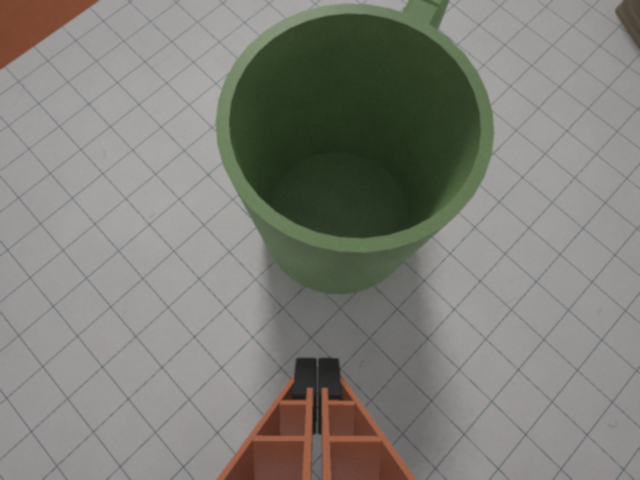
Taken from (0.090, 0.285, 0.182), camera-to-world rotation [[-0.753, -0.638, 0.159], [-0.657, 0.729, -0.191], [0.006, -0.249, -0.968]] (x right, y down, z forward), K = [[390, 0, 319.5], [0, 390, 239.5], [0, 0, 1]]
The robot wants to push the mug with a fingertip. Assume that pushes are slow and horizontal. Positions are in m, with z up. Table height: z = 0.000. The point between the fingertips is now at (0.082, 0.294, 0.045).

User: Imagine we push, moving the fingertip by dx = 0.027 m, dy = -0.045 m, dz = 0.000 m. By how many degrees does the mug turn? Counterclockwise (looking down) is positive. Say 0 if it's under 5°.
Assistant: 0
